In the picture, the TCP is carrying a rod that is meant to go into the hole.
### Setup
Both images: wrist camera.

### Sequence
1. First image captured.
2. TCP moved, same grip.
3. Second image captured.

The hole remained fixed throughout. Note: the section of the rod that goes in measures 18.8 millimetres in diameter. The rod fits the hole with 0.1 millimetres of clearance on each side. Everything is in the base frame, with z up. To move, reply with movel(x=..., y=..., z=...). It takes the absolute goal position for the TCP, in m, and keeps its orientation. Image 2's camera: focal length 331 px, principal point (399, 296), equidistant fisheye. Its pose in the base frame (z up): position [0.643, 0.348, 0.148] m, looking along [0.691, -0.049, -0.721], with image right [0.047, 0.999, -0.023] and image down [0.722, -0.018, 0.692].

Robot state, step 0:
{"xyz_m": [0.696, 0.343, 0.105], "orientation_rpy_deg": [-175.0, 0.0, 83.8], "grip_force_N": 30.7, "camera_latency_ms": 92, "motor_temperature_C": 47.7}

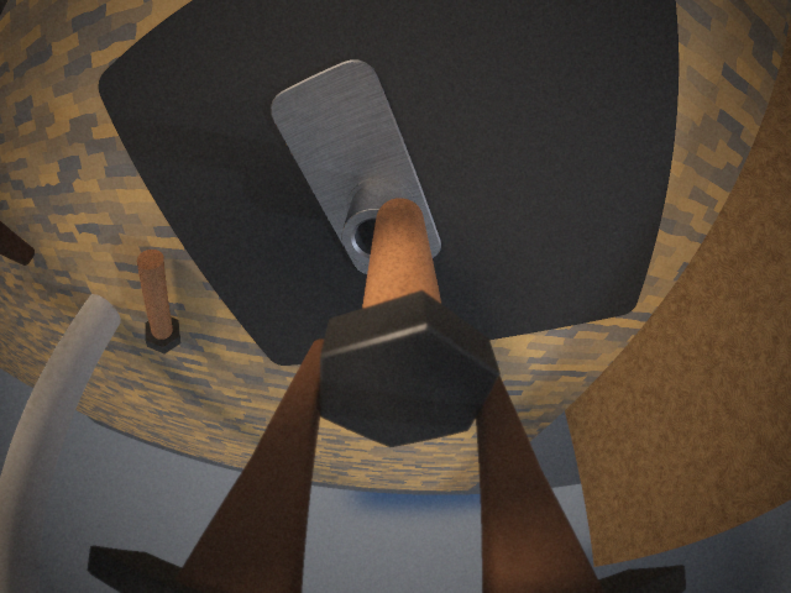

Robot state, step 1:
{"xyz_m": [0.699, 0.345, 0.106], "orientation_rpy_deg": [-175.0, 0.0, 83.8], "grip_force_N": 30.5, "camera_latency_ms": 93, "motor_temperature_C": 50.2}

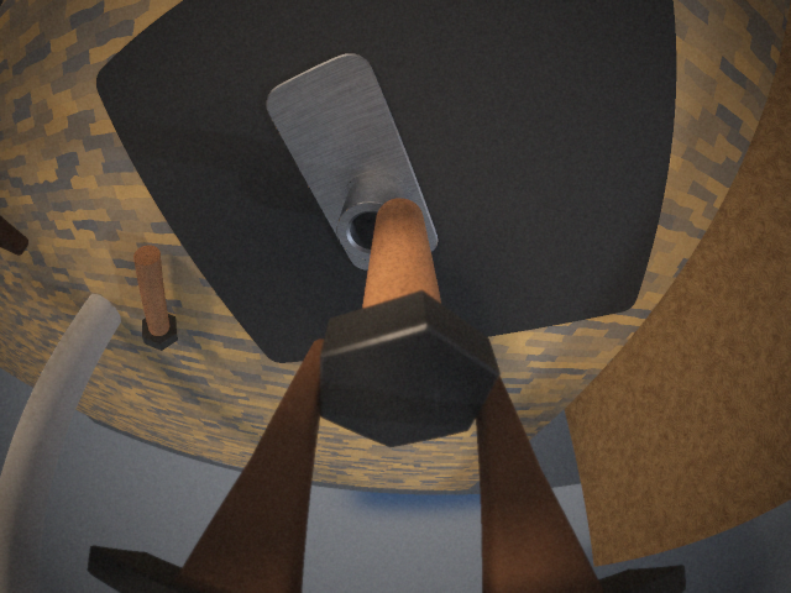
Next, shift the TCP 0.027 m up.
movel(x=0.699, y=0.345, z=0.133)
